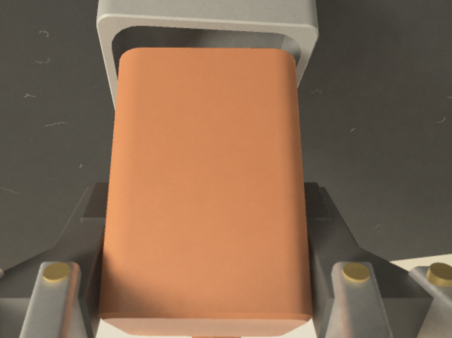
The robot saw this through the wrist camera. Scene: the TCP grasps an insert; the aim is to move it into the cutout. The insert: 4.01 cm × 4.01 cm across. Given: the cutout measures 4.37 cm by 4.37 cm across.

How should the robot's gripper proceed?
Twist the insert 4 deg clockwise, as seen from its back end. Then guide it straight in.
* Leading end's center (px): (207, 99)
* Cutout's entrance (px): (203, 92)
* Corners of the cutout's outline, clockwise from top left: (106, 23), (309, 34), (269, 139), (127, 133)
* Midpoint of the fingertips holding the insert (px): (206, 207)
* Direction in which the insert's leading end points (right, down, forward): [0.01, -0.95, 0.32]
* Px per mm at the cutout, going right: 3.8
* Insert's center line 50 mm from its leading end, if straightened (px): (206, 288)
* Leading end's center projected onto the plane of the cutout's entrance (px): (207, 92)
